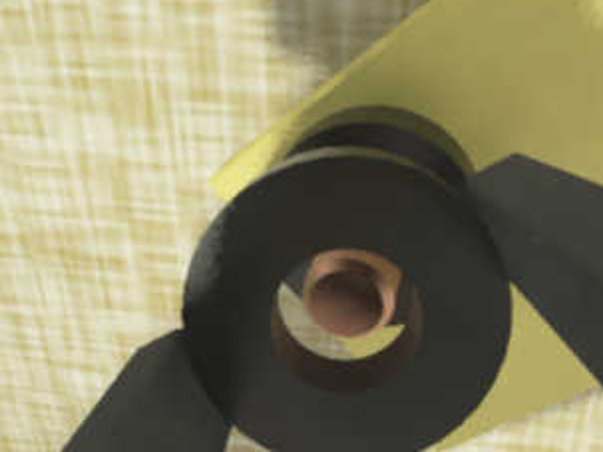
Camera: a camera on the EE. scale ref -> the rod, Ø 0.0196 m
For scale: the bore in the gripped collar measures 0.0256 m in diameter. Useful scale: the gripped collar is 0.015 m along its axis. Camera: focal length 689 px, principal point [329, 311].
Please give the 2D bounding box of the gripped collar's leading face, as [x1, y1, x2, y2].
[199, 146, 492, 428]

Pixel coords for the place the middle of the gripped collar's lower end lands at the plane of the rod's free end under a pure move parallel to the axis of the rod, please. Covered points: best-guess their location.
[352, 273]

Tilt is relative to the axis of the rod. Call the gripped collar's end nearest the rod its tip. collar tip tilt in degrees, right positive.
-6.0

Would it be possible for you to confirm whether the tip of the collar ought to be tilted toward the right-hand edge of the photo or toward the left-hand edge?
It ought to be tilted toward the right-hand edge.

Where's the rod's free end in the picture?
[345, 304]

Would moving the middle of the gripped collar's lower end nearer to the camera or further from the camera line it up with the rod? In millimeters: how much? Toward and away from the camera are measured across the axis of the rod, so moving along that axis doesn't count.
further, 7 mm

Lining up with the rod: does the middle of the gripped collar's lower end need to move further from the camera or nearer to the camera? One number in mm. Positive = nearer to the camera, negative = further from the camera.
-7

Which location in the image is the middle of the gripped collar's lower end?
[345, 296]

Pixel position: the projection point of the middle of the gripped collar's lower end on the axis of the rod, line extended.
[338, 328]

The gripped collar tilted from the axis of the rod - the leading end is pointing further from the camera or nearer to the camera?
further

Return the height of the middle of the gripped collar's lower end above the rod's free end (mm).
9 mm

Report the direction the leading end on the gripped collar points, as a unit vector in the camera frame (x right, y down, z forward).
[0.01, -0.32, 0.95]

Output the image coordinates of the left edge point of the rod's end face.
[309, 292]
